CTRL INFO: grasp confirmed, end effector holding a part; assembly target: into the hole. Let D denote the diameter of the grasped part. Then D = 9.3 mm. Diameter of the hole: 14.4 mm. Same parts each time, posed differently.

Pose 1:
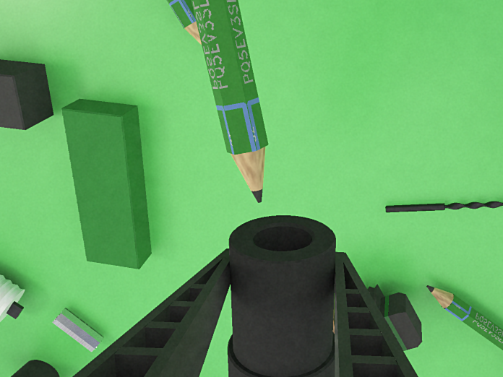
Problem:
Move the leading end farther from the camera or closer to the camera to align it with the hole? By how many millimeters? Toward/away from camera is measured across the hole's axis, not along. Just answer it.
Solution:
farther, 5.2 mm
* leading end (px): (259, 202)

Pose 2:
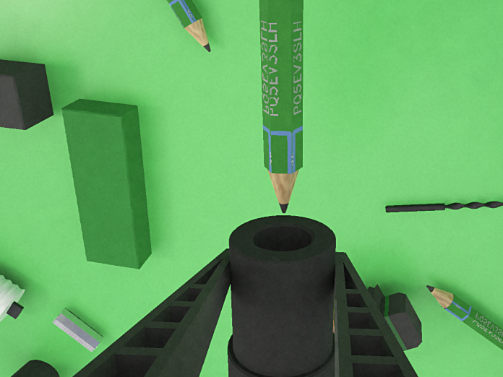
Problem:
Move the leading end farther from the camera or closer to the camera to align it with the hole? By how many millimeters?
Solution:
closer, 5.4 mm
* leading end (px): (283, 212)

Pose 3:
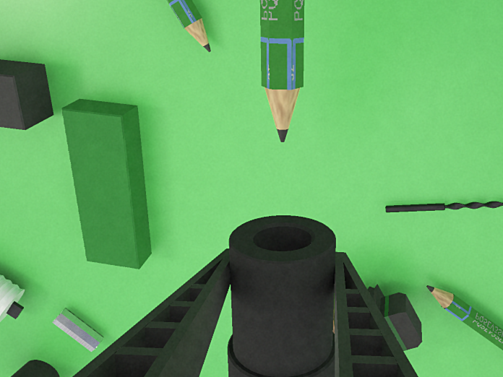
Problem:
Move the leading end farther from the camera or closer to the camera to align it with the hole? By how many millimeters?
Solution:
0.0 mm
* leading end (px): (282, 141)

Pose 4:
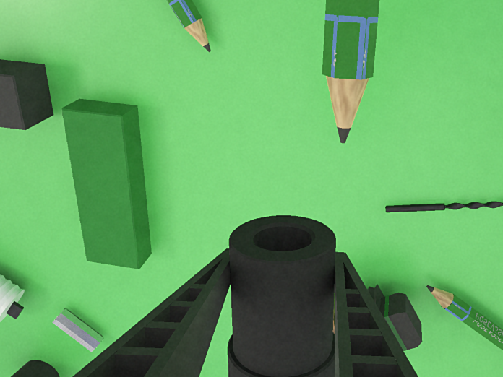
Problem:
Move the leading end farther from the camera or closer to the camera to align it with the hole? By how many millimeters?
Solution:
farther, 18.8 mm
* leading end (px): (342, 142)

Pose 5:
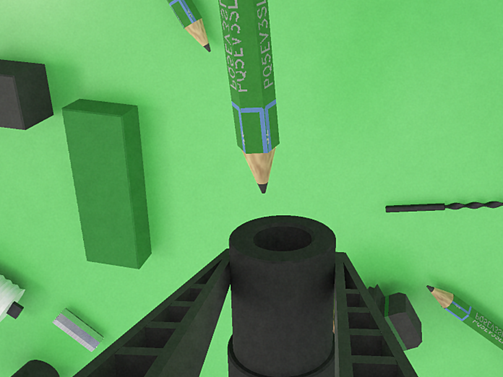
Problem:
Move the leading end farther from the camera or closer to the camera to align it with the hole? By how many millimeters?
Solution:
farther, 1.5 mm
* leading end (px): (263, 192)

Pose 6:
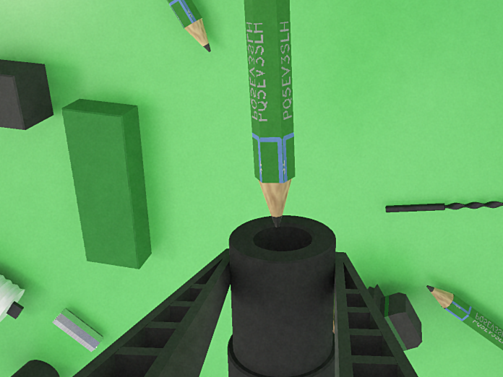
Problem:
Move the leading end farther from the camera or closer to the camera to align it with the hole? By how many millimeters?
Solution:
farther, 2.1 mm
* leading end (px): (277, 226)

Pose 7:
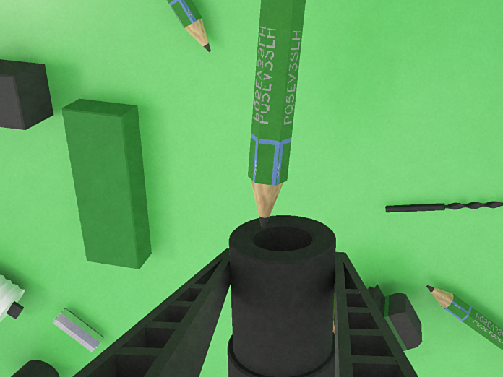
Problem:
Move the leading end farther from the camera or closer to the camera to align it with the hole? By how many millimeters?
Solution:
closer, 0.6 mm
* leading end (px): (263, 227)

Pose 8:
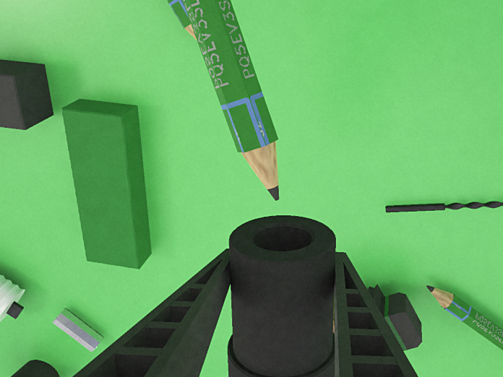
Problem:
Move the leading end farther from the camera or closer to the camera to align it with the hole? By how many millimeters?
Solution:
farther, 8.8 mm
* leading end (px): (277, 199)
